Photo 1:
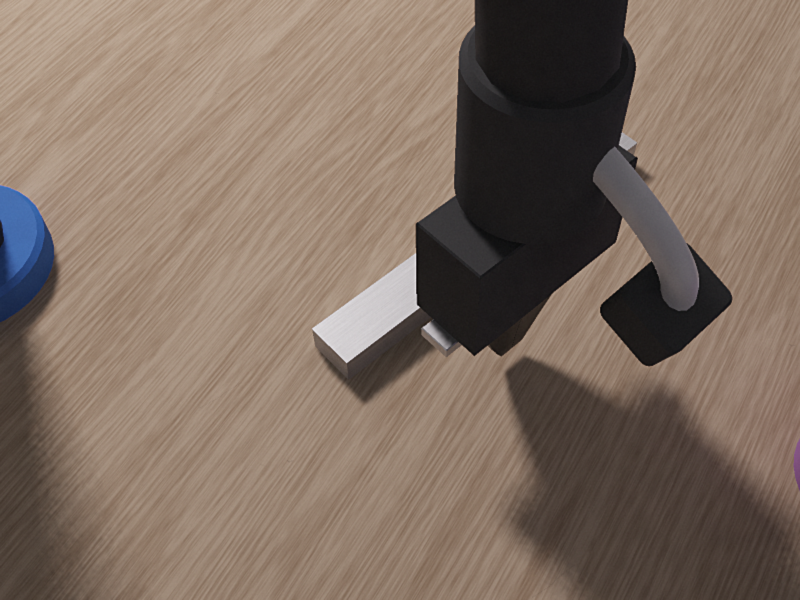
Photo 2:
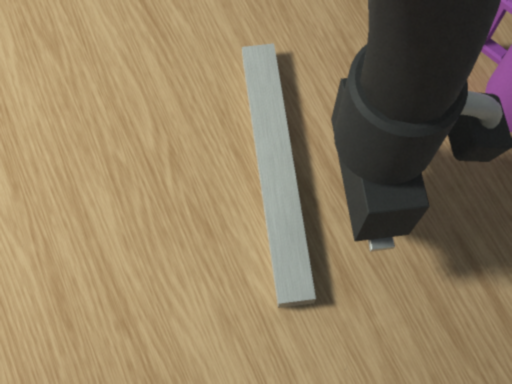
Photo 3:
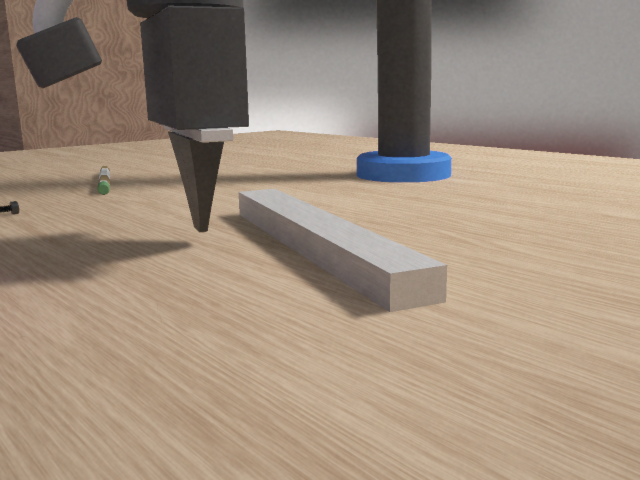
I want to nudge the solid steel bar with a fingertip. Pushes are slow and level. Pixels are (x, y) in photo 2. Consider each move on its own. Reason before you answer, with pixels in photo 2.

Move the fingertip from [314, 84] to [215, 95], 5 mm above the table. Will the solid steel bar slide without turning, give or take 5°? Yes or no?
Center of mass: [275, 167]
Looking along the push, its line passes 71 mm right of the center of mass.
Pushing on the right turns it counterclockwise.
Answer: No

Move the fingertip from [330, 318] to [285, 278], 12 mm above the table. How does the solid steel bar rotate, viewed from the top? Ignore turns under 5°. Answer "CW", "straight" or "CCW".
Center of mass: [275, 167]
Looking along the push, its line passes 61 mm left of the center of mass.
Pushing on the left turns it clockwise.
Answer: CW

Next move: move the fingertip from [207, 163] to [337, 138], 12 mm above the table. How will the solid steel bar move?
Center of mass: [275, 167]
Looking along the push, its line passes 13 mm left of the center of mass.
Pushing on the left turns it clockwise.
Answer: It slides, and turns clockwise by about 30° (seen from above).

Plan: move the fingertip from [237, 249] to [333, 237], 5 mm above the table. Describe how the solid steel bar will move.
Center of mass: [275, 167]
Looking along the push, its line passes 61 mm right of the center of mass.
Pushing on the right turns it counterclockwise.
Answer: It slides, and turns counterclockwise by about 25° (seen from above).

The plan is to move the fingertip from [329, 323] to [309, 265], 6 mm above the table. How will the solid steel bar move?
Center of mass: [275, 167]
The line of the push goes through the center of mass.
That leaves almost no lever to turn it.
Answer: It slides along with almost no turn.

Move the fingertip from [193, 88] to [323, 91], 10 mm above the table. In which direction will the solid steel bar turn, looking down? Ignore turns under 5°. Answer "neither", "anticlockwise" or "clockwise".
Center of mass: [275, 167]
Looking along the push, its line passes 68 mm left of the center of mass.
Pushing on the left turns it clockwise.
Answer: clockwise

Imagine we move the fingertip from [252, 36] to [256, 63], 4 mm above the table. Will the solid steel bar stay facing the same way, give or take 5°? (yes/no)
Center of mass: [275, 167]
Looking along the push, its line passes 2 mm right of the center of mass.
That leaves almost no lever to turn it.
Answer: yes

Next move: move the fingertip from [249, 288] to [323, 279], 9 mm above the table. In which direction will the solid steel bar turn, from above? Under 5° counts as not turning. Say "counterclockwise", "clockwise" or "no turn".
Center of mass: [275, 167]
Looking along the push, its line passes 93 mm right of the center of mass.
Pushing on the right turns it counterclockwise.
Answer: counterclockwise
